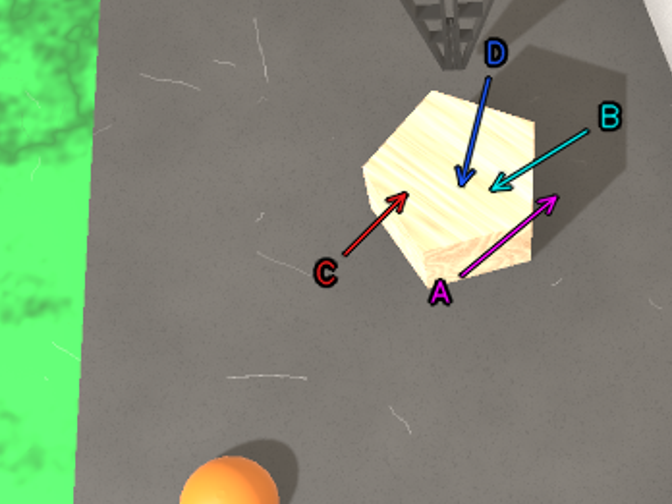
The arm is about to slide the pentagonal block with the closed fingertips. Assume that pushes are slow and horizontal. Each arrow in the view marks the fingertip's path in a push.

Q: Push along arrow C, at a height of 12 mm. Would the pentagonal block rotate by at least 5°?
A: Yes
